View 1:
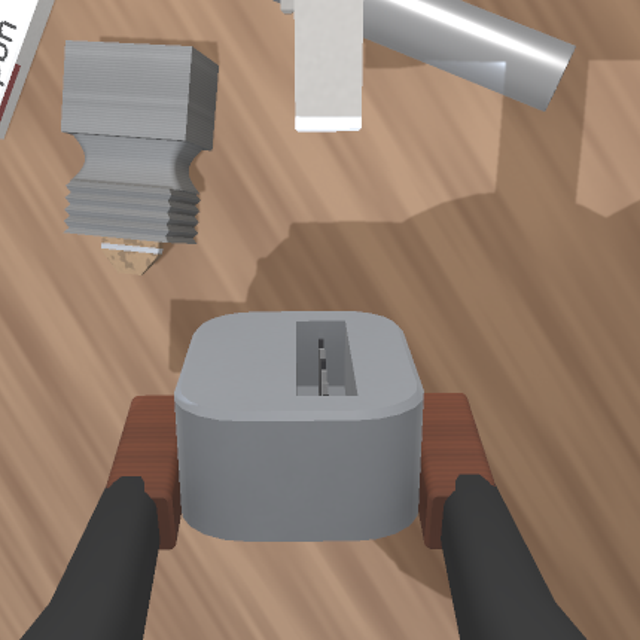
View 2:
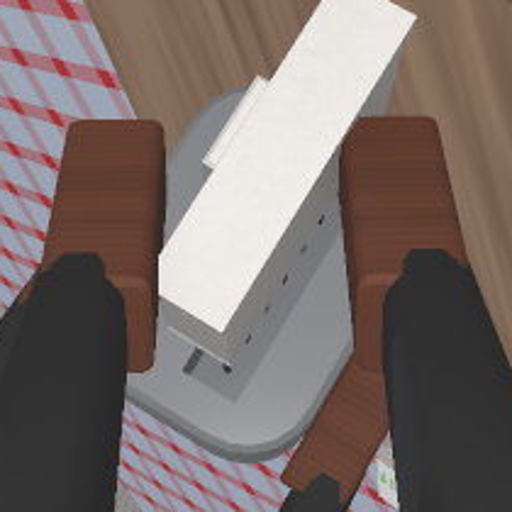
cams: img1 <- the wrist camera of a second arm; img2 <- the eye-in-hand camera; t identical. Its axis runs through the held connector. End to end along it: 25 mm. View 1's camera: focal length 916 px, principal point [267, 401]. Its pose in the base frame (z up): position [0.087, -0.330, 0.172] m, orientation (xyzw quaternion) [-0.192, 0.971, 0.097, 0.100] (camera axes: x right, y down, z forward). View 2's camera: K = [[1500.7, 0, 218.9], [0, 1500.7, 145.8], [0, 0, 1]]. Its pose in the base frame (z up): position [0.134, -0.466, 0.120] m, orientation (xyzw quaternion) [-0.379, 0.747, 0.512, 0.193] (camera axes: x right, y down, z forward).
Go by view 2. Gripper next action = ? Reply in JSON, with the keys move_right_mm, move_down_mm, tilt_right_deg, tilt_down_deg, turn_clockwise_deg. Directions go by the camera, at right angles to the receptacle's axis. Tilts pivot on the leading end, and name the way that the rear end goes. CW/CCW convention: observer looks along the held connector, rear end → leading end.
{"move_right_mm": 0.0, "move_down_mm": -0.1, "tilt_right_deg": 0, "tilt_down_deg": 0, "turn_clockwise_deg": 0}
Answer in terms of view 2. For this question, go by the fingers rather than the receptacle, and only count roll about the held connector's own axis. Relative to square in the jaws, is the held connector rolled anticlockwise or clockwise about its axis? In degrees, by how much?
clockwise, 32 degrees
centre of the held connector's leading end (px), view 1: [324, 118]
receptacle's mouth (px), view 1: [323, 354]
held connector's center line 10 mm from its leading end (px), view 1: [324, 25]
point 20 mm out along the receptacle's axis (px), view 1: [323, 196]
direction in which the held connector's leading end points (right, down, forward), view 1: [0.02, 0.92, 0.38]
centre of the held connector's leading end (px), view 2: [278, 220]
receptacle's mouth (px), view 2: [275, 278]
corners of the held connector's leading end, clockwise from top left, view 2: [323, 81], [384, 115], [230, 367], [168, 329]
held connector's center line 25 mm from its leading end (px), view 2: [282, 147]
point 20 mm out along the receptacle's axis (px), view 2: [277, 240]
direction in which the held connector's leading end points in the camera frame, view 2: [0.02, 0.28, 0.96]
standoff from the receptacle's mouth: 29 mm
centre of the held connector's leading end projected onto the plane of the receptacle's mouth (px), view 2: [274, 279]
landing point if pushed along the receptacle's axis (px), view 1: [323, 354]
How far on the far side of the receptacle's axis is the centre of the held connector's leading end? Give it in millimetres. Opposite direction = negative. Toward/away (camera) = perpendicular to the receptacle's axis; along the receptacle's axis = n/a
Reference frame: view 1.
0
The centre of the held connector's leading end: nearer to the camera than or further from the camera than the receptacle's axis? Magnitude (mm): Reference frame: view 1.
0 mm
